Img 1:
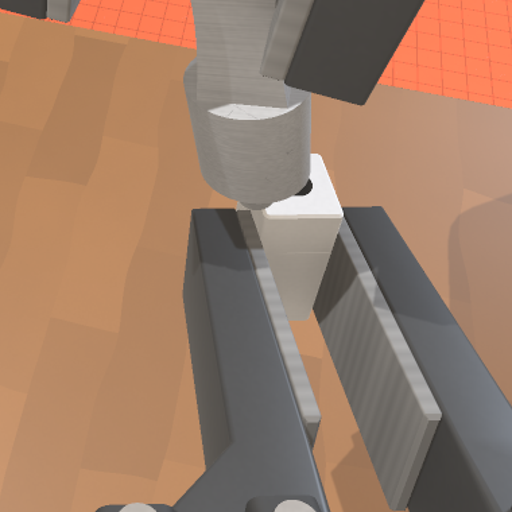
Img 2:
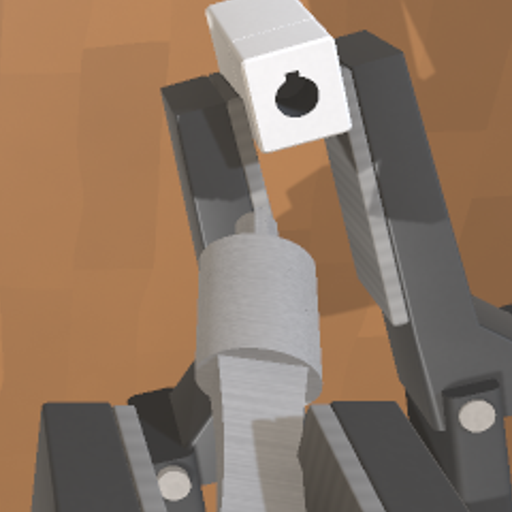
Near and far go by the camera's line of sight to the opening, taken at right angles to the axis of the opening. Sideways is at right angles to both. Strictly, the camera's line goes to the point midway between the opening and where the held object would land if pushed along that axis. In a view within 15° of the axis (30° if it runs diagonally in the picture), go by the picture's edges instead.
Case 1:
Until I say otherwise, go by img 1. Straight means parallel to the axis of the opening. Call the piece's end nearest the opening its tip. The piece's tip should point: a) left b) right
a

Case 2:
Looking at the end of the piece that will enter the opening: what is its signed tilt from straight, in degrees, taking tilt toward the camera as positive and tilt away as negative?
-18°

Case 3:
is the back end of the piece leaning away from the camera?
no

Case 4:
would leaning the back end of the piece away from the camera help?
yes

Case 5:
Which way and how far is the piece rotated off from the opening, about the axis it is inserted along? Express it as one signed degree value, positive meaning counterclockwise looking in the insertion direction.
-19°

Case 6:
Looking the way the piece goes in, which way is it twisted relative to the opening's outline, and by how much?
Clockwise, 19°

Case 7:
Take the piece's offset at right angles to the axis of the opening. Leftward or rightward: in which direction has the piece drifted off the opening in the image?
Leftward

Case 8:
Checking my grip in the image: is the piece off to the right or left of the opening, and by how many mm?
Left, 4.5 mm

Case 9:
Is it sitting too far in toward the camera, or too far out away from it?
Too far in toward the camera

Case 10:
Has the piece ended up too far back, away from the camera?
No
